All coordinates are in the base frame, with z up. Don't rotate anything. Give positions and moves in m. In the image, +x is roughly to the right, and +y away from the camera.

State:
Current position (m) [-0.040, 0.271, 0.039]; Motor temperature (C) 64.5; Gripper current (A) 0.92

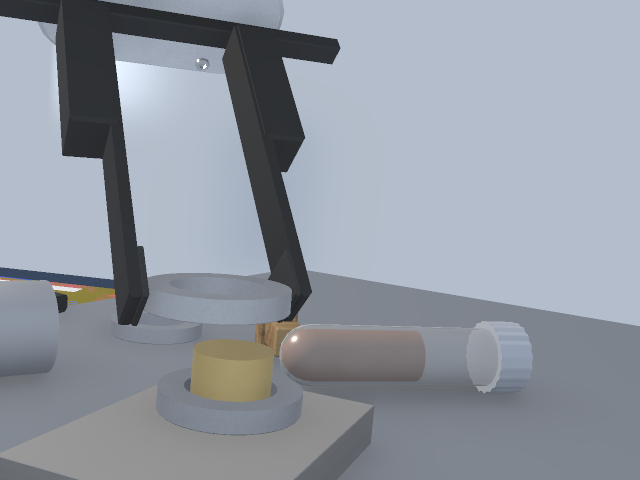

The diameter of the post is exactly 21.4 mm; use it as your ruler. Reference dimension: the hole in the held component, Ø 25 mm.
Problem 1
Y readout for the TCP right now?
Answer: 0.271 m
